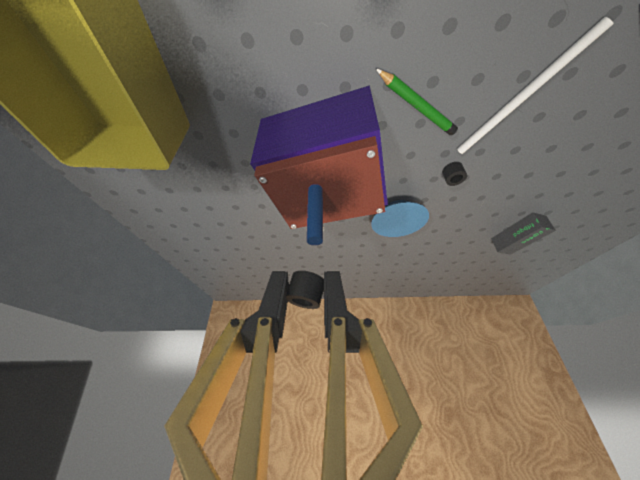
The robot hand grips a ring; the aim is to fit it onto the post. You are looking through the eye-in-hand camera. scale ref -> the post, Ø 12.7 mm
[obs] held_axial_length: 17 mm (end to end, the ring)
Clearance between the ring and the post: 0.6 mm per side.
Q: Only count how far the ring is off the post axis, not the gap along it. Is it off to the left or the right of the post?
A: left

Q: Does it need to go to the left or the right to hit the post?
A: right

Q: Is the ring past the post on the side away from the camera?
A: No

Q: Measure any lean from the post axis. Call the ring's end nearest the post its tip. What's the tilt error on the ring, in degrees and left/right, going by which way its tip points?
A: 13° right

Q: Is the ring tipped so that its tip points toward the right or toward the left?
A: Its tip points toward the right.

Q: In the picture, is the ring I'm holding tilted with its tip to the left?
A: No
